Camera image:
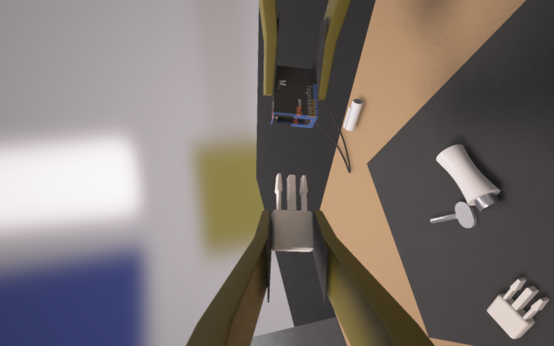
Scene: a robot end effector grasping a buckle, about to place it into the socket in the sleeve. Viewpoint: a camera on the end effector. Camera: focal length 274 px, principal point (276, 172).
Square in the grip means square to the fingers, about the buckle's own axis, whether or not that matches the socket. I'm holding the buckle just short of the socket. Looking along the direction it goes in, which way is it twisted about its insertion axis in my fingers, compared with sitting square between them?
Clockwise
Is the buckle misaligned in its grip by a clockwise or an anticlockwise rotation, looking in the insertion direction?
Clockwise
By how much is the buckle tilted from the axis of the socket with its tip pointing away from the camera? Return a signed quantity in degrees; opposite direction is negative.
1
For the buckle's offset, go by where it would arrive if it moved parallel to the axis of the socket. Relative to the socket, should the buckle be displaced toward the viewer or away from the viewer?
Toward the viewer
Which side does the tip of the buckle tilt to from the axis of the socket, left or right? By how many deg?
left, 1 degree
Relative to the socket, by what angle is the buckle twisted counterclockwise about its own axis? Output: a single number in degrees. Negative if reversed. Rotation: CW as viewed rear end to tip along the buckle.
-3
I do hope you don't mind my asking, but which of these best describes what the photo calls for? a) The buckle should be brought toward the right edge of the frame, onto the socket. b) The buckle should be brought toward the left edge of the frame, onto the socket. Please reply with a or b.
a
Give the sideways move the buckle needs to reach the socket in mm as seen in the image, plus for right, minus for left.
+1.6 mm
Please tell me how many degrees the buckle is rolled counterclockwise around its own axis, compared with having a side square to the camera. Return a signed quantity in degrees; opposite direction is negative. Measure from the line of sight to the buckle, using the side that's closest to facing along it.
-14
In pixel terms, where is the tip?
(291, 176)
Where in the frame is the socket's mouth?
(294, 121)
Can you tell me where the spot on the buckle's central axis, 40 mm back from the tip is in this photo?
(292, 247)
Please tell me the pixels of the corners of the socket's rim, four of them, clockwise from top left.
(278, 116), (311, 119), (309, 125), (276, 122)
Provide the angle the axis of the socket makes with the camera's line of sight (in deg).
58 degrees
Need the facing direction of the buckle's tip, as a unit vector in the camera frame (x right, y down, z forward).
[0.00, -0.92, 0.39]
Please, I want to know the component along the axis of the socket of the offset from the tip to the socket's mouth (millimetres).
26.2 mm
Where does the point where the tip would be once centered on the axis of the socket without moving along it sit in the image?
(294, 164)
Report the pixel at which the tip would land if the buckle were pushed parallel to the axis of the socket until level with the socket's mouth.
(291, 136)
